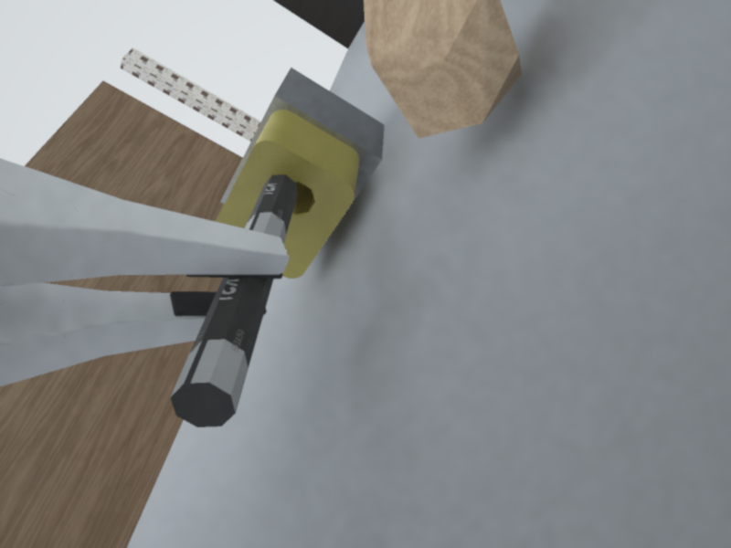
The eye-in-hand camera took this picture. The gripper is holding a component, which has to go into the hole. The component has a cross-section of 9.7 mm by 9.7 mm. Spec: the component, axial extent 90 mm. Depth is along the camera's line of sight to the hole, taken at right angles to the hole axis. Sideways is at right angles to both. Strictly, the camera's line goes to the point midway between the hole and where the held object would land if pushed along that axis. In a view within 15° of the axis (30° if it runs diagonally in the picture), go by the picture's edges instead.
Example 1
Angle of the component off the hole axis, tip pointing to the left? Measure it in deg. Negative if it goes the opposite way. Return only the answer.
1

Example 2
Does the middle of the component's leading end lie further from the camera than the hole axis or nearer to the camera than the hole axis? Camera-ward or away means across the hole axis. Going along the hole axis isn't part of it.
nearer

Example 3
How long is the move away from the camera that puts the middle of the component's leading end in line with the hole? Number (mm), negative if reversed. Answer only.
1.7

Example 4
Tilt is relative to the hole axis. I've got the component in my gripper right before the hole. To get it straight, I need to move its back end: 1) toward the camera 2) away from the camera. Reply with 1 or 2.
2

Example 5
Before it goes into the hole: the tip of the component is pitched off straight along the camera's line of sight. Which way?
Away from the lens

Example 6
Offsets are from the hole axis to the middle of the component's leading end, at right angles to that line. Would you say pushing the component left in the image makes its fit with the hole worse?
Yes

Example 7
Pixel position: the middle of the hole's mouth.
(296, 199)

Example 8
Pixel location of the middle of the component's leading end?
(281, 189)

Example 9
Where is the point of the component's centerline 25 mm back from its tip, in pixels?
(267, 225)

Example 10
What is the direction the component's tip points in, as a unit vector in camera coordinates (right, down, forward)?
[0.00, -0.52, 0.86]

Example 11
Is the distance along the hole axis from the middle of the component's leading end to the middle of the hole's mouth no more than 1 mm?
yes

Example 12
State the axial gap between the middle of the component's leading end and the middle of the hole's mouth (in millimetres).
0.7

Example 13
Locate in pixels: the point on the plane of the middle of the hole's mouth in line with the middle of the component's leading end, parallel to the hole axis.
(281, 188)

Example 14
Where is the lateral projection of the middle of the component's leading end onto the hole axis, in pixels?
(296, 200)

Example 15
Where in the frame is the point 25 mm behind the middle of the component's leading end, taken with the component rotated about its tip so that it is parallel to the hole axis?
(264, 233)
